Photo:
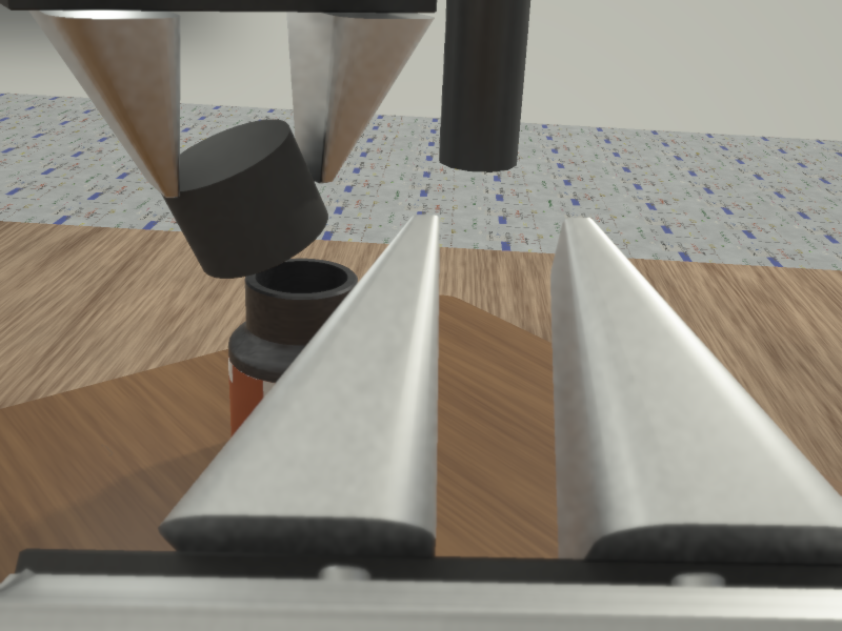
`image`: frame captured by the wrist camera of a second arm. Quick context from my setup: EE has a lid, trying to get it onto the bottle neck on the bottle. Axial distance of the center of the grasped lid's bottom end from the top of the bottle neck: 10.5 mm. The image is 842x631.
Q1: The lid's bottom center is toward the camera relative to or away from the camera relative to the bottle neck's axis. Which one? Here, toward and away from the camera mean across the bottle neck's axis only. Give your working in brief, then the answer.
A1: Bottom at [265, 239], bottle neck at [301, 276]
Gap along the axis ≈ 10.5 mm
Pushed straight on, it lands at [266, 274]
Its miss has a component of 2.3 px away from the camera
Scale that way ≈ 1.25 px/mm
Offset = 2.3 / 1.25 = 1.8 mm
Answer: Away
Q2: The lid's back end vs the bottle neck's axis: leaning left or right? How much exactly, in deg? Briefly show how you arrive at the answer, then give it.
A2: Bottom at [265, 239]
20 mm back along its center line: [234, 177]
If it were straight, that would be at [264, 169]
The difference has a component of 29.2 px left
At about 3.76 px/mm, that's 29.2 / 3.76 = 7.8 mm
Its back end leans asin(7.8 / 20) = 23° that way, so its bottom points right
Answer: Left, 23°
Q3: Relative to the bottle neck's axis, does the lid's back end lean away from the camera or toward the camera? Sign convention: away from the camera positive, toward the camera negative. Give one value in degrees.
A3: -7
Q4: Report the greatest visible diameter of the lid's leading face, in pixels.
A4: 137 px
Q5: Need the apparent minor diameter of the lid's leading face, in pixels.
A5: 54 px
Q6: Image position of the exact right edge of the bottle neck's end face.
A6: [355, 276]
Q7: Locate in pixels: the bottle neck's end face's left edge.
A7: [247, 276]
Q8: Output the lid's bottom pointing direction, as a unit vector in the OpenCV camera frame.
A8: [0.32, 0.79, 0.52]
